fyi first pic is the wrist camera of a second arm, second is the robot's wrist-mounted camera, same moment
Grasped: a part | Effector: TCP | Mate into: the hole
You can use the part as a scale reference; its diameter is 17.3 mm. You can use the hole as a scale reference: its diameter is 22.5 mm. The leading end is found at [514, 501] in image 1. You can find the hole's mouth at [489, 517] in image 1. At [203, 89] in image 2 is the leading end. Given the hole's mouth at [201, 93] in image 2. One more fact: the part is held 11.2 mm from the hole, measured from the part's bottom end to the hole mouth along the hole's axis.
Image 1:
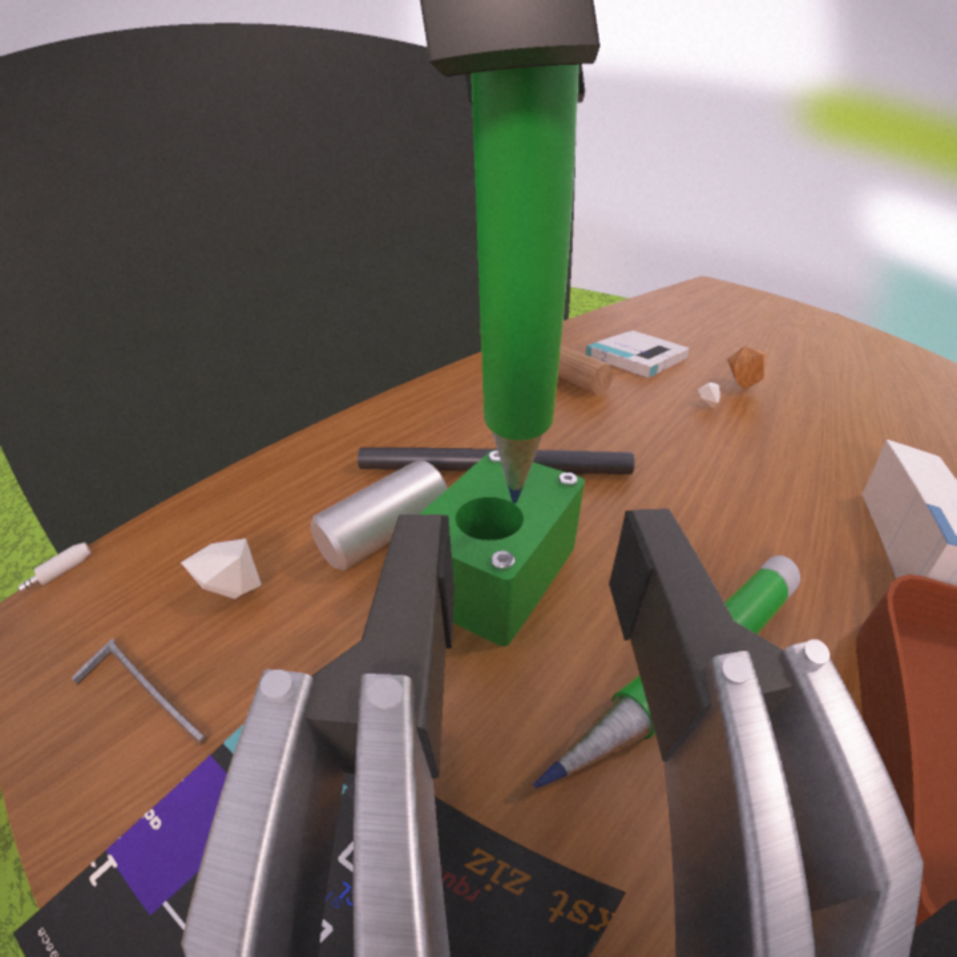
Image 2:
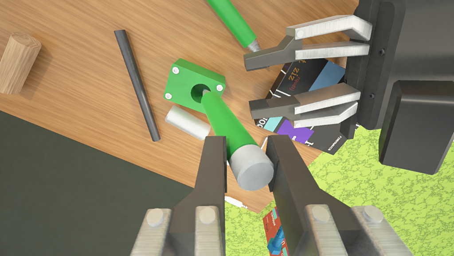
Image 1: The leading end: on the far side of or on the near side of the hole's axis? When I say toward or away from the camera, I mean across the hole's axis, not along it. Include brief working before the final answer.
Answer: Image 1: leading end at [514, 501], hole at [489, 517]
Image 2: leading end at [203, 89], hole at [201, 93]
Let g be the gap along the axis, d the offset away from image 1's camera, and s the offset to the right in image 1
s ≈ 7.8 mm
In image 1 it looks 5.0 mm out along the axis: 0.77 g + 0.63 d - 0.02 s = 5.0
In image 2 it looks 1.6 mm across the axis (right is positive): -0.9 d - 0.43 s = 1.6
Solving: g = 11.2 mm, d = -5.5 mm
So: Near side
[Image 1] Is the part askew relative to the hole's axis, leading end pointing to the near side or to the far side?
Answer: Far side
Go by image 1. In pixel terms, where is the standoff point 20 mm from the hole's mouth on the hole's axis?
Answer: [489, 466]
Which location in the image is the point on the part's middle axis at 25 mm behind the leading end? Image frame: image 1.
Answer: [517, 443]
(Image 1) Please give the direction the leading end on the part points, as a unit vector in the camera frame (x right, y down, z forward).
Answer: [0.03, 0.64, 0.77]
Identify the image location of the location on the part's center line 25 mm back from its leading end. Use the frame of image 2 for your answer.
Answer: [208, 97]
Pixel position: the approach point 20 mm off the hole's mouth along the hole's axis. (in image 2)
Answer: [198, 100]
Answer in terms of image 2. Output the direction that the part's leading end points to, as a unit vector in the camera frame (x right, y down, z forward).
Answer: [-0.26, -0.44, 0.86]
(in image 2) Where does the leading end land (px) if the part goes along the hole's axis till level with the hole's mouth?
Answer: [204, 86]
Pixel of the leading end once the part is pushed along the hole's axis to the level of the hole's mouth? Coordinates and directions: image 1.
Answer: [513, 529]
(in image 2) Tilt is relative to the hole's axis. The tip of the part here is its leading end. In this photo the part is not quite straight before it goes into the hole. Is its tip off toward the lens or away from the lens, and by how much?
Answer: Away from the lens, 6°
